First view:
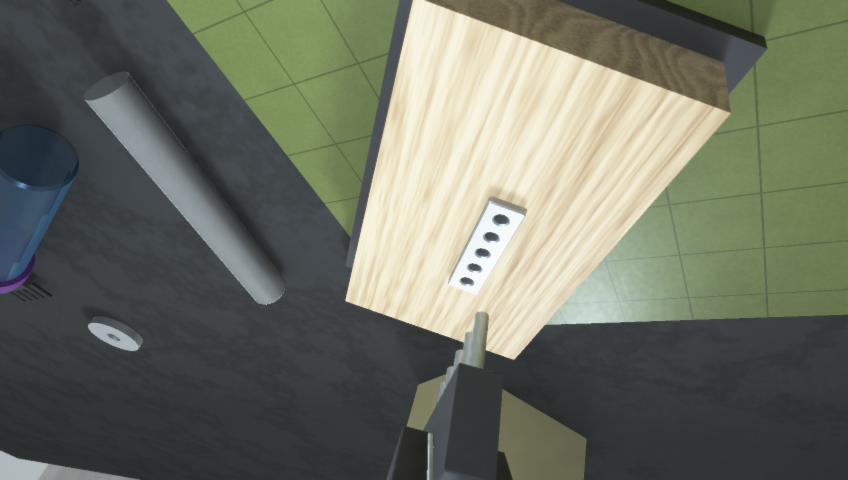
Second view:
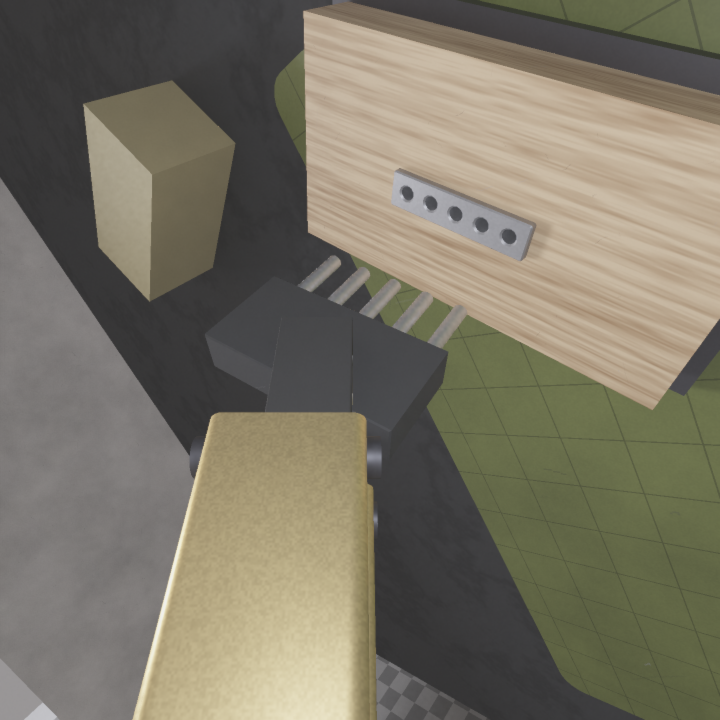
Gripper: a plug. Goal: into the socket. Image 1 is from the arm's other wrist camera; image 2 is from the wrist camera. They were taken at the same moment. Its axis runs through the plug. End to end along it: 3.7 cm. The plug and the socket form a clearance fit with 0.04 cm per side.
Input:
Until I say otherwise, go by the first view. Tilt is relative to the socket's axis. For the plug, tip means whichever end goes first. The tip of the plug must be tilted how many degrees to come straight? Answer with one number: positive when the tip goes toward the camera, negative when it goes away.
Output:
+6°
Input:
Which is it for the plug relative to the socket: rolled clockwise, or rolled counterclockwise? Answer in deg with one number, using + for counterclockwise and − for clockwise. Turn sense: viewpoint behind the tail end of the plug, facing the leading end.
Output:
1
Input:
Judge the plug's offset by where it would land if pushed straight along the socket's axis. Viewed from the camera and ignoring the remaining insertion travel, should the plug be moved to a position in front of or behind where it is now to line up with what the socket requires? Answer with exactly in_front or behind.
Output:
behind
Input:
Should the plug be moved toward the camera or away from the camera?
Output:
away from the camera
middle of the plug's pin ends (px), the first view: (462, 353)
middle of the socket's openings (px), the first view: (482, 253)
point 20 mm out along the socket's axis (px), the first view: (468, 310)
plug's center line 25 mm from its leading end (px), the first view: (448, 453)
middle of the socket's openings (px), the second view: (455, 214)
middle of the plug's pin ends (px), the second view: (394, 284)
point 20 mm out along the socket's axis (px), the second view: (412, 244)
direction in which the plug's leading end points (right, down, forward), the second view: [0.54, -0.62, 0.57]
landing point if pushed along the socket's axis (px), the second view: (476, 223)
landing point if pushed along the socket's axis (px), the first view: (488, 240)
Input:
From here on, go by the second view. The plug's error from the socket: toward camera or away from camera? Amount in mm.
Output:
Toward camera, 4.3 mm.
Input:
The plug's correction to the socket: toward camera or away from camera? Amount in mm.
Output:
Away from camera, 4.3 mm.
